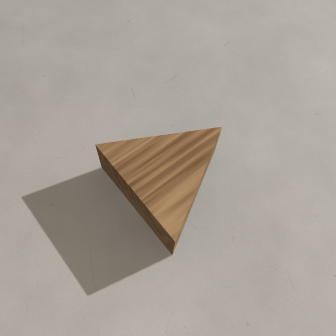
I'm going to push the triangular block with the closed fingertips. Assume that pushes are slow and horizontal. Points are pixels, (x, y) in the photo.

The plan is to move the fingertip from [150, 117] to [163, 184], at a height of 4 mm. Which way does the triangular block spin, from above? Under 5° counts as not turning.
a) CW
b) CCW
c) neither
c
